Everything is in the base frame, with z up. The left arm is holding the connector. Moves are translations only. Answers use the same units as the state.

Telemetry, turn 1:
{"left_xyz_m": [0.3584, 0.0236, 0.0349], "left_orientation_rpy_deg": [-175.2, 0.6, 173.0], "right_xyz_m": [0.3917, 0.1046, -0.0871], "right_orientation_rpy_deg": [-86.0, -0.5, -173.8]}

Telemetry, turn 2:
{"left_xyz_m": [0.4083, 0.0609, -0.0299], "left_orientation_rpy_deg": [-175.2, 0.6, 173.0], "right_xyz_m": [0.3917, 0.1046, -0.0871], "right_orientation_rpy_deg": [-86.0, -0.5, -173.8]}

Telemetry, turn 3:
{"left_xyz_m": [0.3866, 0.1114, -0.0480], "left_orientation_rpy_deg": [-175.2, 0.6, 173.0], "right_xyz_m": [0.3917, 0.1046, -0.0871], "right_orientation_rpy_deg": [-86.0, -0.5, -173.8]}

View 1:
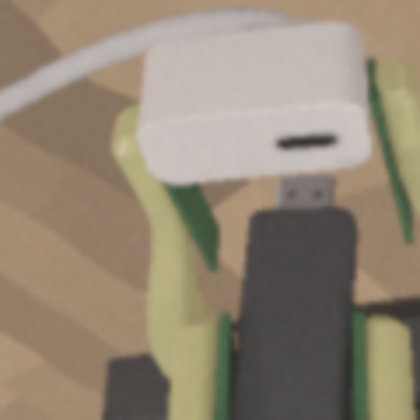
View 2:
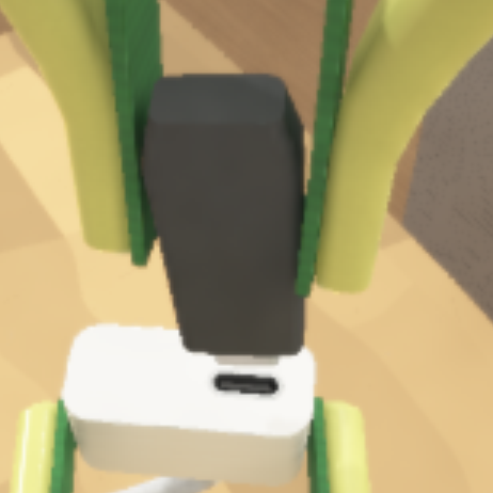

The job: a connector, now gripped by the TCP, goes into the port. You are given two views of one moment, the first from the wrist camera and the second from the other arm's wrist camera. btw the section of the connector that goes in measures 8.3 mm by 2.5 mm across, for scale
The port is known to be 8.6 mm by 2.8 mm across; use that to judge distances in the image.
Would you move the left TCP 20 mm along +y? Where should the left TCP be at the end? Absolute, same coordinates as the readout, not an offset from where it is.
[0.3866, 0.1314, -0.0480]

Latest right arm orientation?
[-86.0, -0.5, -173.8]
